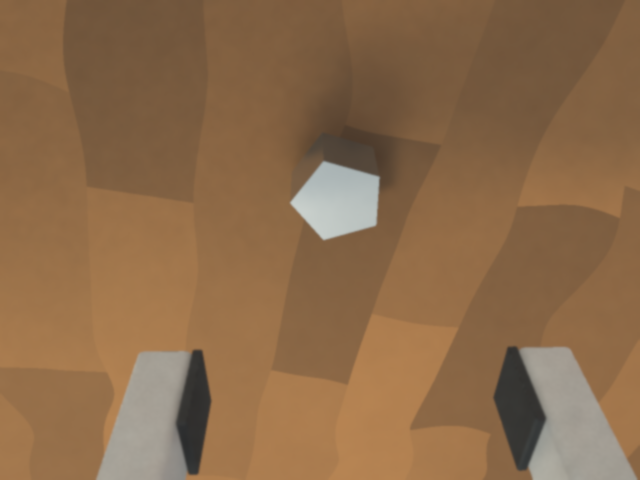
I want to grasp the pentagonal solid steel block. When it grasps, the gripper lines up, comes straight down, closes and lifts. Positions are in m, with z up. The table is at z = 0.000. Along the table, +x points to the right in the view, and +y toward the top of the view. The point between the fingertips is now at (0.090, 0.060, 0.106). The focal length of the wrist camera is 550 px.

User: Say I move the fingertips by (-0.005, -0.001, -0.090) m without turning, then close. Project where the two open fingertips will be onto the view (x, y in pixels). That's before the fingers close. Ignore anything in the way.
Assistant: (229, 195) and (421, 194)

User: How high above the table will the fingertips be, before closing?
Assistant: 0.016 m

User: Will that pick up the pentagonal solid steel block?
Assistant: Yes

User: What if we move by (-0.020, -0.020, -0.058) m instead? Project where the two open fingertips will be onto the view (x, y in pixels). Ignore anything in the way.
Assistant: (182, 287) and (388, 285)

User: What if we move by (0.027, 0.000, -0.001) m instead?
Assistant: (311, 371) and (600, 367)

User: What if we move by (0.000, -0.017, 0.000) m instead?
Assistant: (215, 417) and (487, 414)

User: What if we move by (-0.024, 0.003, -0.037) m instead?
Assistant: (146, 274) and (390, 272)

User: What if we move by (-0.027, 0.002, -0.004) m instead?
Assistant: (104, 360) and (393, 357)

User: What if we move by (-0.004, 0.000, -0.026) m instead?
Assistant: (206, 307) and (461, 304)

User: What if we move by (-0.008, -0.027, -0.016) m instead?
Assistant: (198, 393) and (440, 390)
